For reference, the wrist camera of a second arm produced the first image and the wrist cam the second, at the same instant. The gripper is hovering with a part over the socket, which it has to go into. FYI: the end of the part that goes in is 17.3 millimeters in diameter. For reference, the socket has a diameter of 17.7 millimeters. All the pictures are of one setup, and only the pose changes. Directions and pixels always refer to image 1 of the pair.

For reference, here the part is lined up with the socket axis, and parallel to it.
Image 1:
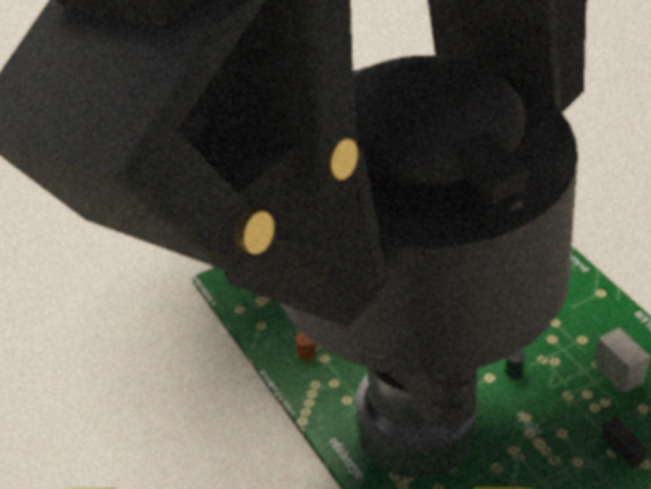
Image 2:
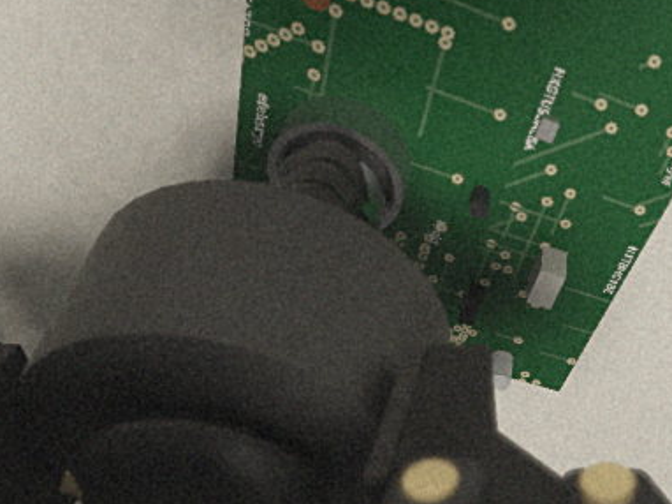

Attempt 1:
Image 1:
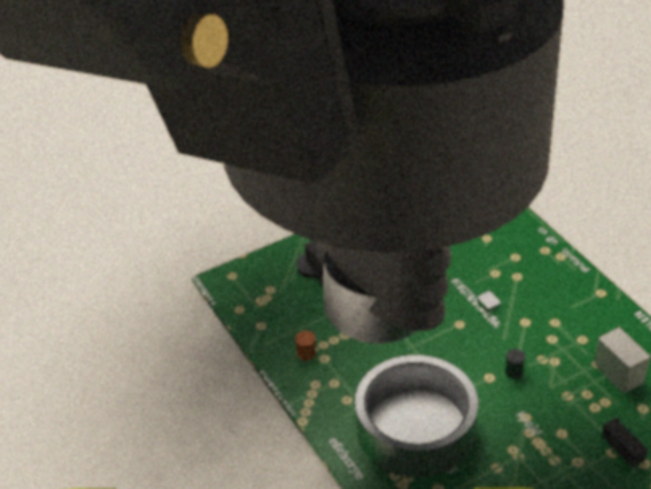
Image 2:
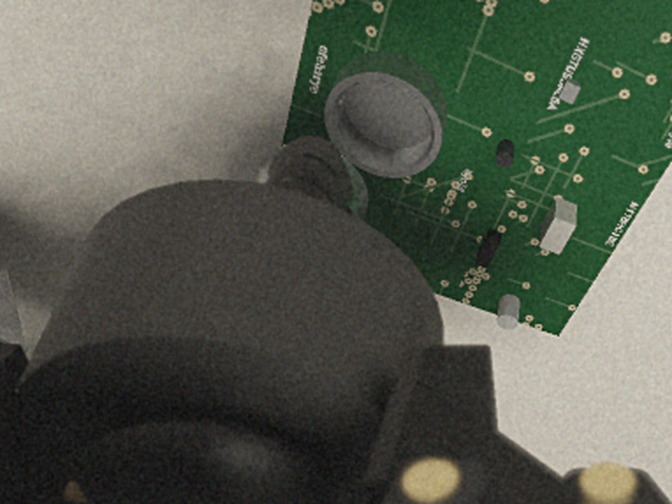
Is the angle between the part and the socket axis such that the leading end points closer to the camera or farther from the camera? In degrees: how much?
2.4° closer
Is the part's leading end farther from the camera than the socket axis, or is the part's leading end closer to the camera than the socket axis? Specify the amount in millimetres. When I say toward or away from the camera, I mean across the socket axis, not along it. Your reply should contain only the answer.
2.4 mm closer
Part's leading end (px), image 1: [377, 307]
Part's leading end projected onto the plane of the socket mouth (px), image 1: [378, 410]

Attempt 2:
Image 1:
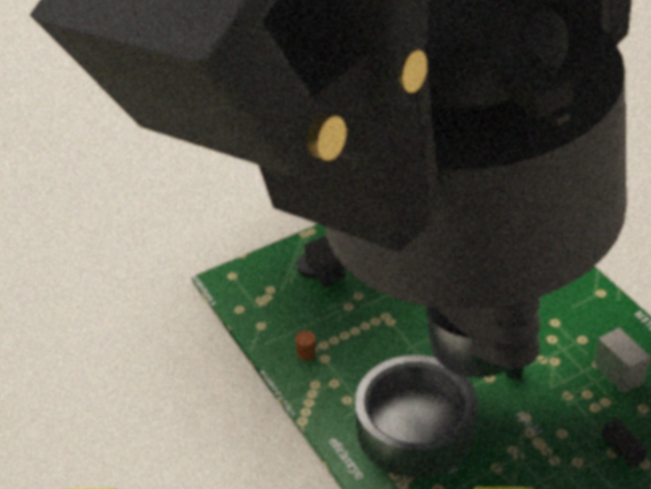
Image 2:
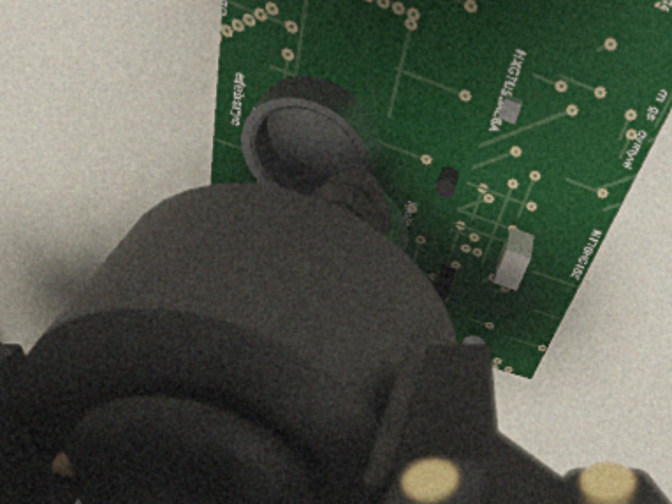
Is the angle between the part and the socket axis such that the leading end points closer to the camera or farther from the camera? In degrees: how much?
0.6° closer
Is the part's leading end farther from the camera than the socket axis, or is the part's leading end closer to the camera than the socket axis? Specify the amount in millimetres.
5.5 mm farther
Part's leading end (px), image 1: [479, 342]
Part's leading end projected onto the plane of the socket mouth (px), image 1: [476, 381]

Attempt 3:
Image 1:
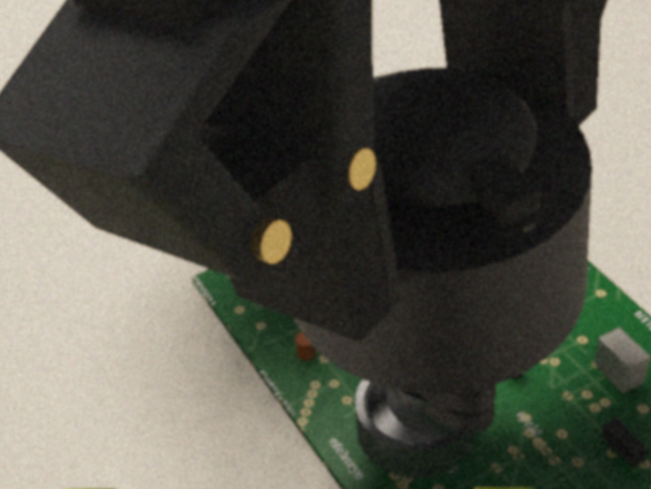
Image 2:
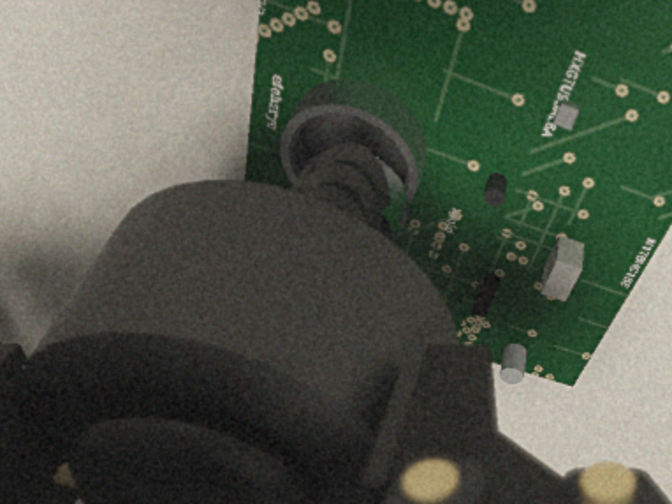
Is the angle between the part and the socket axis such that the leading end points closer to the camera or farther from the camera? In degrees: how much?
2.6° farther
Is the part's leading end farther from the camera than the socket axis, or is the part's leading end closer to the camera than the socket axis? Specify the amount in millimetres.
0.9 mm closer
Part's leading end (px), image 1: [435, 397]
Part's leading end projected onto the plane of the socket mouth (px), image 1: [435, 405]

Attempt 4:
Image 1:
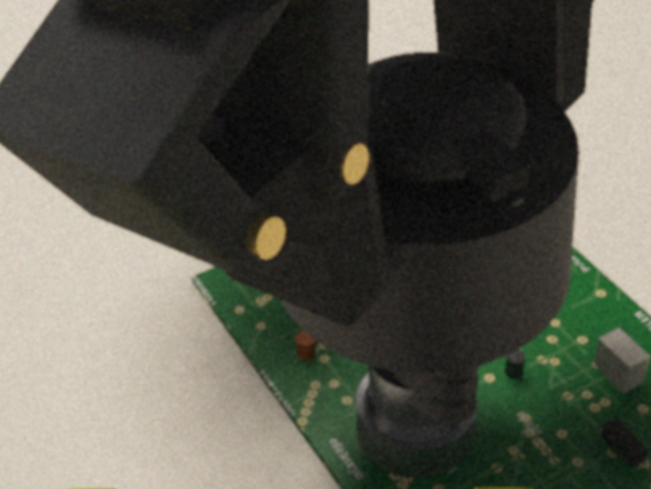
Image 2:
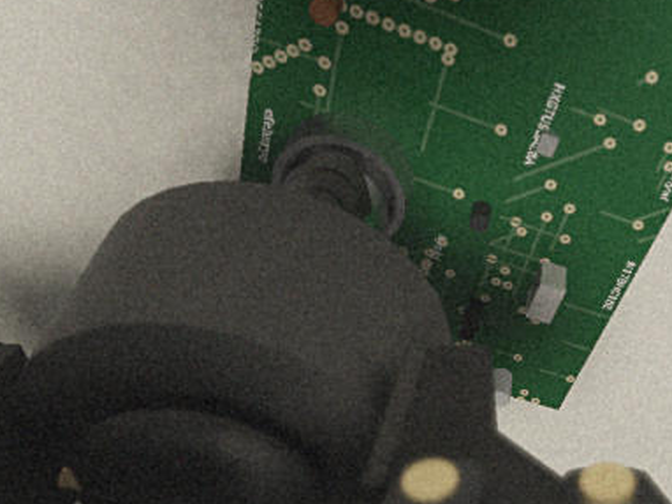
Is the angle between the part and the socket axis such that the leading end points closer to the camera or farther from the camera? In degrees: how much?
0.0°
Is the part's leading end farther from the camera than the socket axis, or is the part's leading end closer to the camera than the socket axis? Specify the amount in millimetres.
0.1 mm farther
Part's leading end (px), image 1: [417, 390]
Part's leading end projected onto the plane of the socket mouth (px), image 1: [416, 400]

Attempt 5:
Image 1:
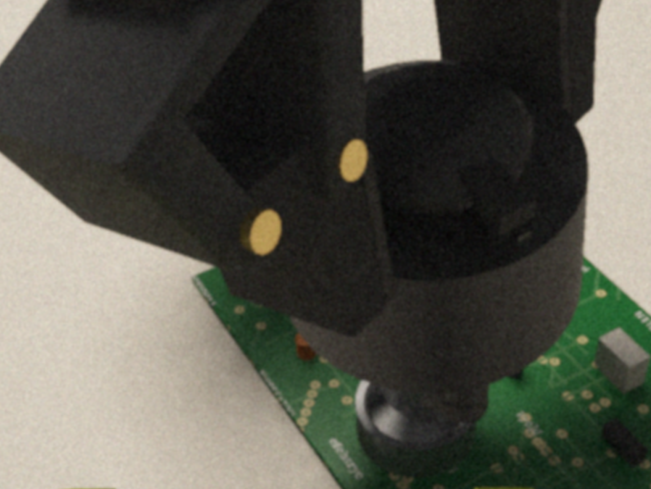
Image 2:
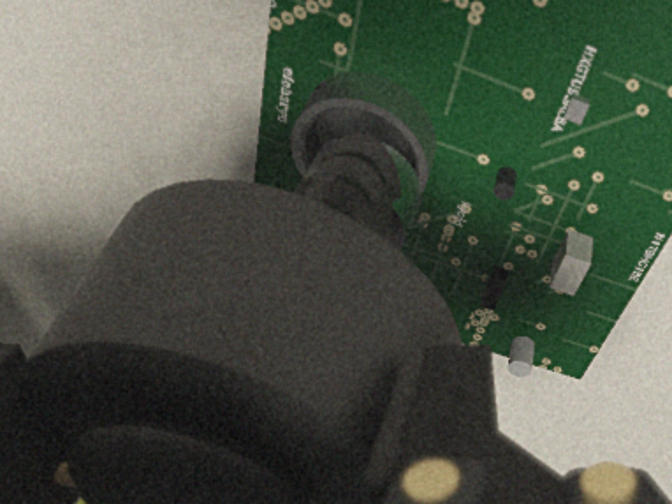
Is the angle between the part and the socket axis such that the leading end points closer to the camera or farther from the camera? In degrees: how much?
6.1° farther
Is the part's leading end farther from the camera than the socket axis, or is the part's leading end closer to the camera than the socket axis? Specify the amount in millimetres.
1.2 mm farther
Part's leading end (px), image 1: [429, 383]
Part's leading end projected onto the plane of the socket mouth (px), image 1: [429, 396]
